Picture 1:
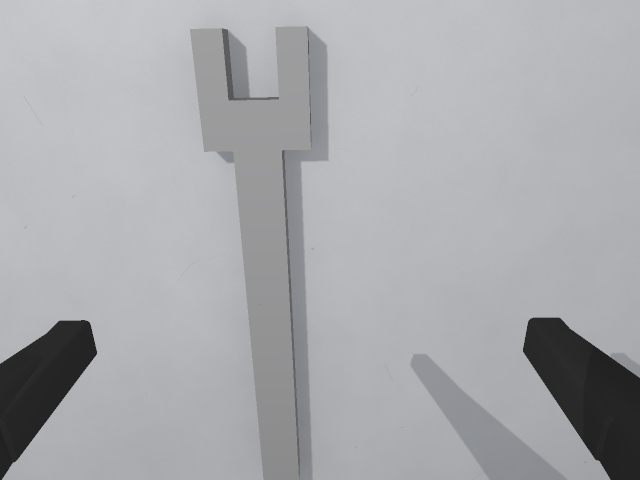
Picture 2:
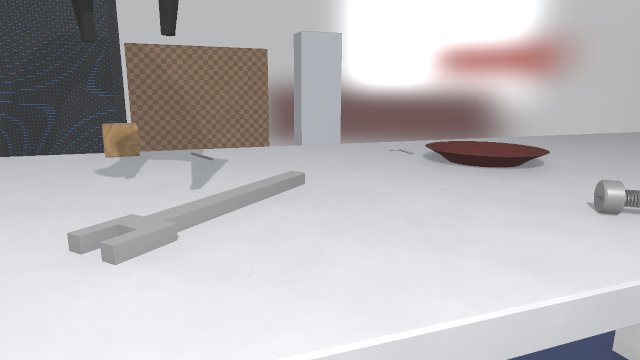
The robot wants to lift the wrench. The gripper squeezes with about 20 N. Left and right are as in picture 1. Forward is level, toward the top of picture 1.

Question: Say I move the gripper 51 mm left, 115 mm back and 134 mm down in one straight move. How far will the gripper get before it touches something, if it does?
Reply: All the way

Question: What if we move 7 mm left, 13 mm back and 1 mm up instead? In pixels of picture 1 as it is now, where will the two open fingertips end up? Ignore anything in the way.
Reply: (69, 394) and (480, 393)

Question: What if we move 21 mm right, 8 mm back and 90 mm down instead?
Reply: (263, 219) and (480, 217)

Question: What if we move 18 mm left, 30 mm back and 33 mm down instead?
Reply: (104, 359) and (395, 357)

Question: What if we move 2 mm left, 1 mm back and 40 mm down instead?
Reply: (155, 257) and (456, 255)

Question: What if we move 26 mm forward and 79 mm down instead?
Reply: (190, 133) and (440, 130)

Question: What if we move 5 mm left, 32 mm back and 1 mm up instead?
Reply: (96, 466) and (478, 465)
